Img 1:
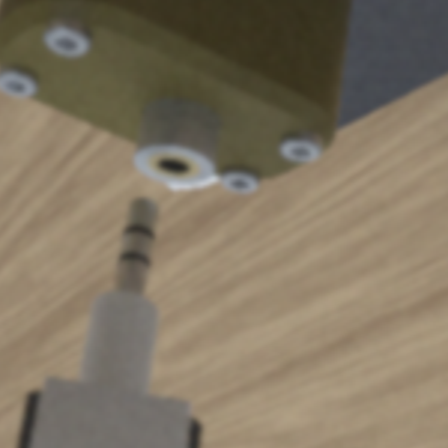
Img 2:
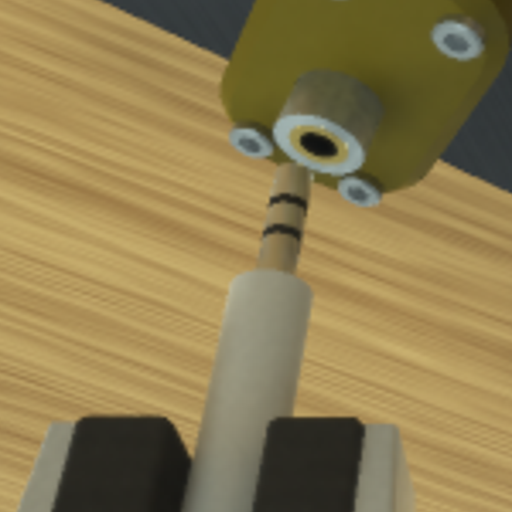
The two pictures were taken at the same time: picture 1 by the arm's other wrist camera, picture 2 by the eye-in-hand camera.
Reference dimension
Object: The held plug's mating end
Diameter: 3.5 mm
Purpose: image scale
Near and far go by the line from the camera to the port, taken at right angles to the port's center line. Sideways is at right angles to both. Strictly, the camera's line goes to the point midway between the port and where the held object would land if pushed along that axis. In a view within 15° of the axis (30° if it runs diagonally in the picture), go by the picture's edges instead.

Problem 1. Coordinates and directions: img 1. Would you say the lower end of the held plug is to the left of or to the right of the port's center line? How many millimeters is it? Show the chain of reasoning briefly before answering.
Tip at [144, 203], port at [173, 165]
Gap along the axis ≈ 5.2 mm
Pushed straight in, it lands at [152, 161]
Its miss has a component of 21.9 px to the left
Scale that way ≈ 8.93 px/mm
Offset = 21.9 / 8.93 = 2.5 mm
So: 2.5 mm left

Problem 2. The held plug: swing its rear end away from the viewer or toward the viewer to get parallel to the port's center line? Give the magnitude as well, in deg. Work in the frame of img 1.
12° away

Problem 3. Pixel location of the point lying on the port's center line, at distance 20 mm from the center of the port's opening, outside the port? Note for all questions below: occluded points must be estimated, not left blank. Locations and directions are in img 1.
[146, 334]

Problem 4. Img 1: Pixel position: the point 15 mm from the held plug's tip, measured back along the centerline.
[124, 319]

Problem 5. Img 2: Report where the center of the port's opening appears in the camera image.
[318, 145]

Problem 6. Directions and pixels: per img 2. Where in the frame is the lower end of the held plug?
[295, 169]

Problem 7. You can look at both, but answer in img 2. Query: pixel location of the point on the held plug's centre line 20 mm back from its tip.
[260, 349]

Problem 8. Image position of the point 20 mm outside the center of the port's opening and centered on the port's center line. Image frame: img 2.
[240, 311]

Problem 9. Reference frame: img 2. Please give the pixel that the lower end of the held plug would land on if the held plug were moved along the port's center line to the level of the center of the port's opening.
[314, 129]

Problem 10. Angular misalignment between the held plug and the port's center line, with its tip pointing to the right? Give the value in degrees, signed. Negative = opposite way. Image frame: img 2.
-11

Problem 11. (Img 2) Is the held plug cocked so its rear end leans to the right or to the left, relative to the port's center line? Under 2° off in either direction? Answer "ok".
right
